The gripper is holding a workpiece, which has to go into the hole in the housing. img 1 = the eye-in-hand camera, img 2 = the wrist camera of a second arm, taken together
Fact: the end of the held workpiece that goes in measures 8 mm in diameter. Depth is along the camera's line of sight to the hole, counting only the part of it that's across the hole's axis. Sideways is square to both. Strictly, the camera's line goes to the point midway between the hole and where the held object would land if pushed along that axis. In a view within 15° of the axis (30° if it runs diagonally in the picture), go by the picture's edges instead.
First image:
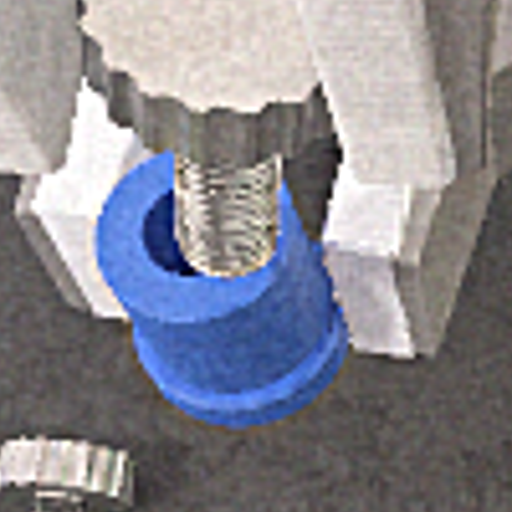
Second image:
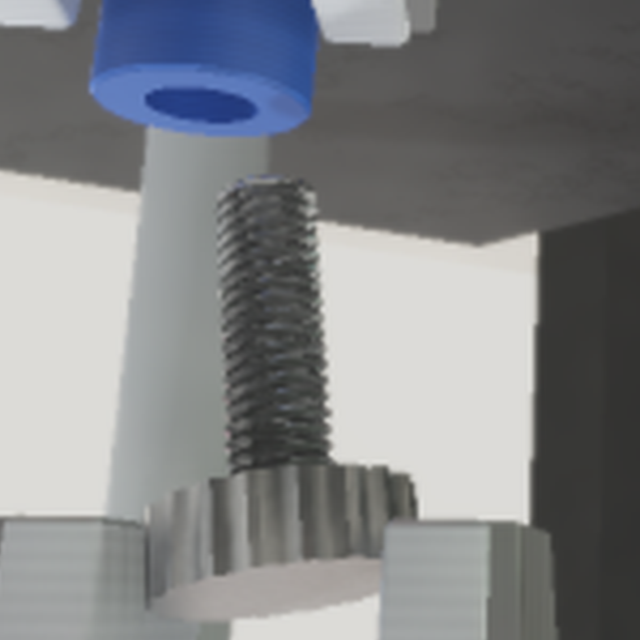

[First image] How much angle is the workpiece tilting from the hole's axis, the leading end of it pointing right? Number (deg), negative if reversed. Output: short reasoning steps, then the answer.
Leading end at [228, 238]
20 mm back along its center line: [228, 94]
If it were straight, that would be at [168, 121]
The difference has a component of 65.3 px right
At about 14.36 px/mm, that's 65.3 / 14.36 = 4.5 mm
Its tail end leans asin(4.5 / 20) = 13° that way, so its leading end points left
=> -13
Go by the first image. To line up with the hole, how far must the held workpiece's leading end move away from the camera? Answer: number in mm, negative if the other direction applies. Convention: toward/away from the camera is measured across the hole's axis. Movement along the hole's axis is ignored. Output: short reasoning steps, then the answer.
The first image: leading end at [228, 238], hole at [194, 228]
The second image: leading end at [266, 195], hole at [202, 105]
Let g be the gap along the axis, d the offset away from the first image's camera, and s the offset to the right in the first image
s ≈ 2.1 mm
In the first image it looks -1.9 mm out along the axis: 0.48 g + 0.88 d - 0.01 s = -1.9
In the second image it looks 6.6 mm out along the axis: 0.95 g - 0.19 d - 0.25 s = 6.6
Solving: g = 6.4 mm, d = -5.6 mm
=> 5.6
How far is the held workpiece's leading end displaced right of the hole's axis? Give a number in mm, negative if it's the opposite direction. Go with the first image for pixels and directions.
2.1
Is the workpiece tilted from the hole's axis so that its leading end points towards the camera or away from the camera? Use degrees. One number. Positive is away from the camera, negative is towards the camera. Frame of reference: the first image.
-1
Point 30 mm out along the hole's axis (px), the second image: [155, 493]
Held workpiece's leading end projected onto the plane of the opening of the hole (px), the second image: [274, 120]
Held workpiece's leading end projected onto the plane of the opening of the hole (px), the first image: [243, 270]
